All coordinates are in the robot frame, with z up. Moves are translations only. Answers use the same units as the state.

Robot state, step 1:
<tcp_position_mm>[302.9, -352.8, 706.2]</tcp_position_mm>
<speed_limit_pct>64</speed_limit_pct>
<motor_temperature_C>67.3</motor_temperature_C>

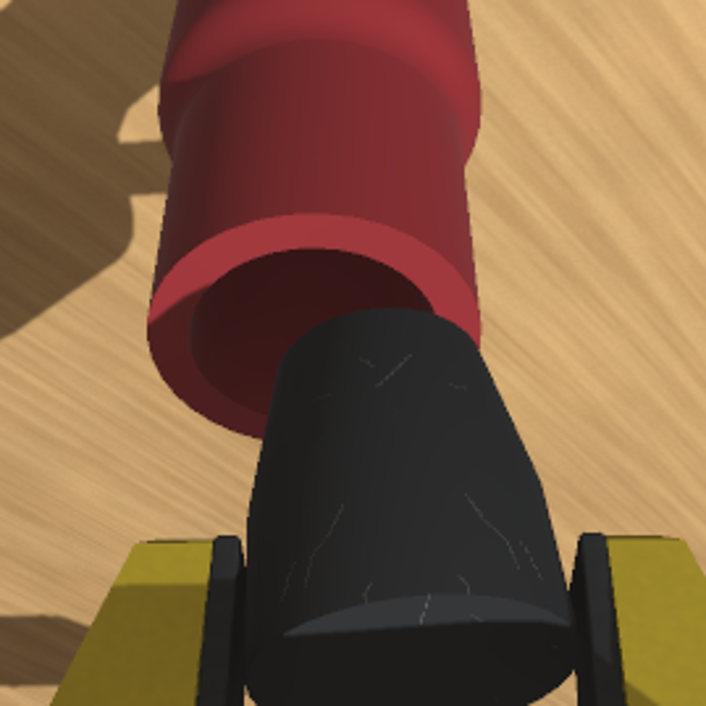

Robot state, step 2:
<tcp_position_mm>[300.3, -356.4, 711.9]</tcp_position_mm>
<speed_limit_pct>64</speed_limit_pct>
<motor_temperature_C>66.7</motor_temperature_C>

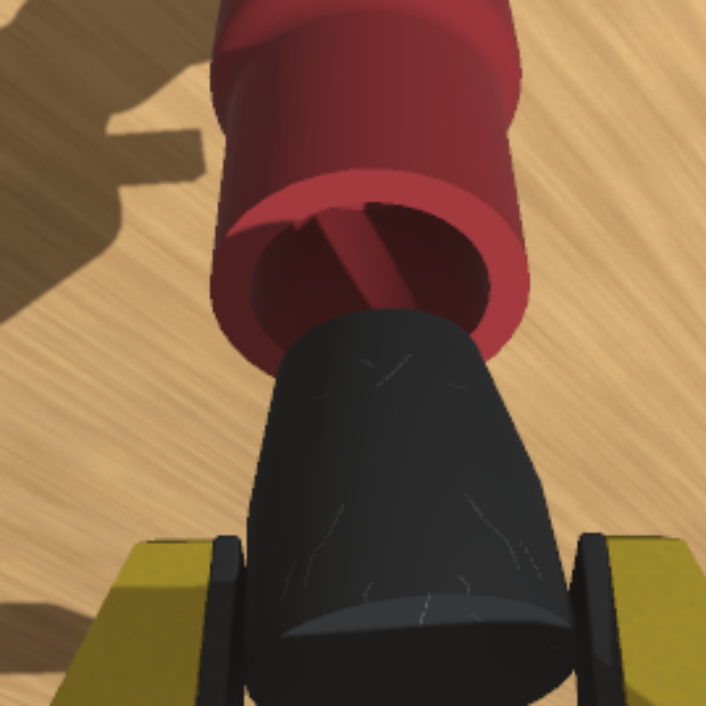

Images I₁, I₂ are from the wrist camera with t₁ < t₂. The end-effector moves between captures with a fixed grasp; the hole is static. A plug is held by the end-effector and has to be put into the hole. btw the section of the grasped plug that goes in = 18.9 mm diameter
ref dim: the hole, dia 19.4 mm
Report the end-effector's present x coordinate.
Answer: 300.3

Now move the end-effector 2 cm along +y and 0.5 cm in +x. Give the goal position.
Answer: [305.3, -336.4, 711.9]
